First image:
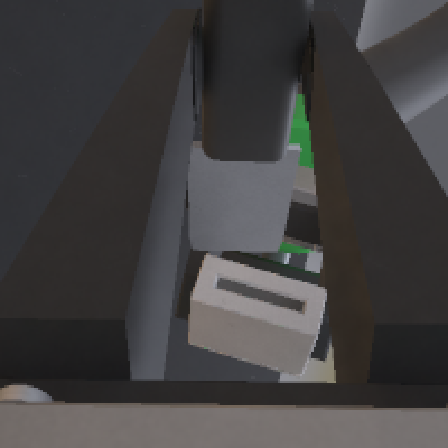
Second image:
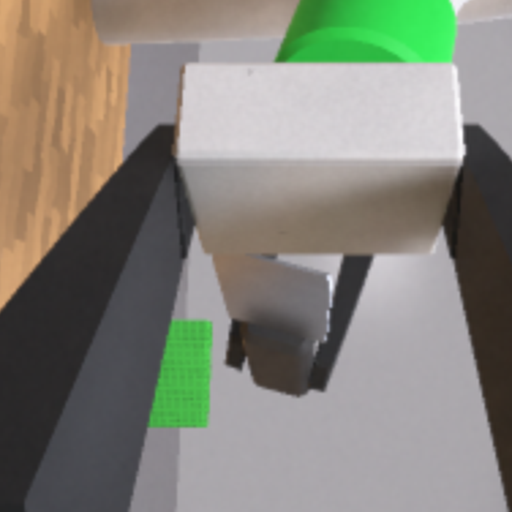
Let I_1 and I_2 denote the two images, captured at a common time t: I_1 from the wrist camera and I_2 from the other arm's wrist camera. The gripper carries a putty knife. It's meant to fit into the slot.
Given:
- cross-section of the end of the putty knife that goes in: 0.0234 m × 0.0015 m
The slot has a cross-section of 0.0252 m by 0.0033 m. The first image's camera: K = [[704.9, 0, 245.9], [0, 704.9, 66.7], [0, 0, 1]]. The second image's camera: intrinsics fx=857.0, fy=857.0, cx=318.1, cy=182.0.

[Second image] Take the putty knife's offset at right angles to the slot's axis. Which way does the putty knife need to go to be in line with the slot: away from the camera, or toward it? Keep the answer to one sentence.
It needs to go toward the camera.
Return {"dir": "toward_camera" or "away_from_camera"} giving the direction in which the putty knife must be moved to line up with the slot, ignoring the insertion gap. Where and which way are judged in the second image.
{"dir": "toward_camera"}
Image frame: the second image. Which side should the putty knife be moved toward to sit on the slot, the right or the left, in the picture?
right
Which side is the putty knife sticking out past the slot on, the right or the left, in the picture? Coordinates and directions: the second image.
left
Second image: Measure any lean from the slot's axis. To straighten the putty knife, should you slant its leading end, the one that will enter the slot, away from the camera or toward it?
away
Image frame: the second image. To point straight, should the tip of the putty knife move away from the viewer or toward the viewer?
away
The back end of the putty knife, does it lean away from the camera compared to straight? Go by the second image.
Yes
